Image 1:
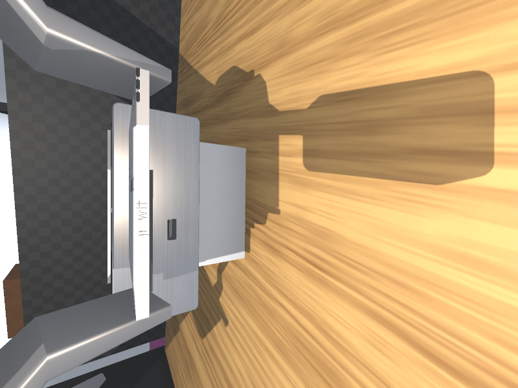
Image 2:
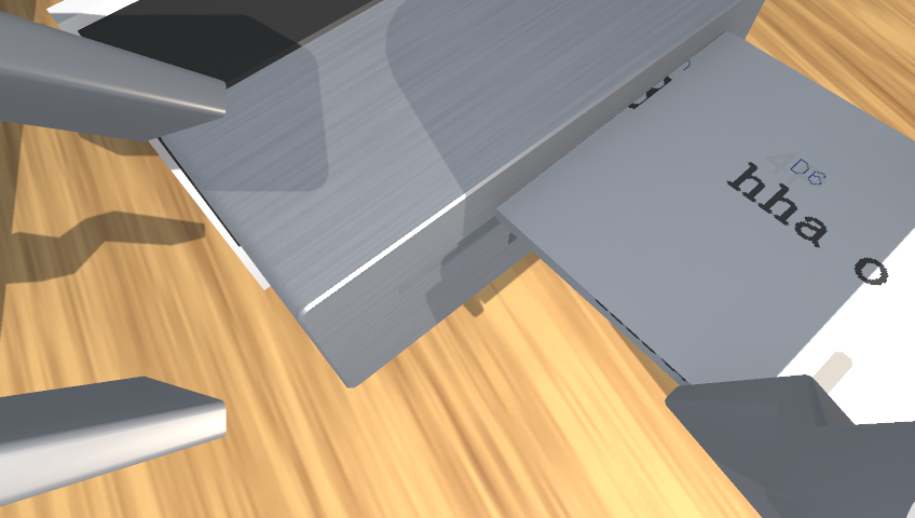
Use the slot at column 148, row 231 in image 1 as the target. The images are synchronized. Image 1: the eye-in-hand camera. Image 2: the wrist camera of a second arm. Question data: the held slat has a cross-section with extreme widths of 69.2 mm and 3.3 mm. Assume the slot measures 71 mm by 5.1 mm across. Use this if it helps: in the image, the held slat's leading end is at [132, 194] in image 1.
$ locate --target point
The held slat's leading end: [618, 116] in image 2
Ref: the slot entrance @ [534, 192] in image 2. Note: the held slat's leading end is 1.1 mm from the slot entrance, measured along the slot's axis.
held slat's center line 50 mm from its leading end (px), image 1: [138, 194]
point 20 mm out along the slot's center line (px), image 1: [153, 238]
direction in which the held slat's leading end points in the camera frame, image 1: [-0.53, 0.00, 0.85]
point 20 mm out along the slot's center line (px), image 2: [604, 257]
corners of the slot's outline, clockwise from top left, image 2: [397, 287], [653, 98], [647, 113], [400, 298]
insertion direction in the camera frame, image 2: [-0.64, -0.68, 0.36]
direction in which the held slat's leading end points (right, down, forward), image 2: [-0.65, -0.65, 0.39]
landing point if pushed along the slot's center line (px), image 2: [615, 113]
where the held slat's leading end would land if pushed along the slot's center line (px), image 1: [132, 193]
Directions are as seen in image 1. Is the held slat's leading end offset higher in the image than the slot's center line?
yes
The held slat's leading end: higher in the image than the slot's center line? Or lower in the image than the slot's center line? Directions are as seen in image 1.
higher
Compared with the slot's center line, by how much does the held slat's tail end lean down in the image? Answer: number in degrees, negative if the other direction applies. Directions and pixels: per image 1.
-1.4
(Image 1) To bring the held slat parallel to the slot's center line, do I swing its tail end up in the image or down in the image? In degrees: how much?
down, 1.4°
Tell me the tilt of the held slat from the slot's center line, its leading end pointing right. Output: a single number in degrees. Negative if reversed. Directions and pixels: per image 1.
2.2
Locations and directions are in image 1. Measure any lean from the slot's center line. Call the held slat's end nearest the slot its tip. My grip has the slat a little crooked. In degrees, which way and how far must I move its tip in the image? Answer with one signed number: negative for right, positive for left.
2.2°
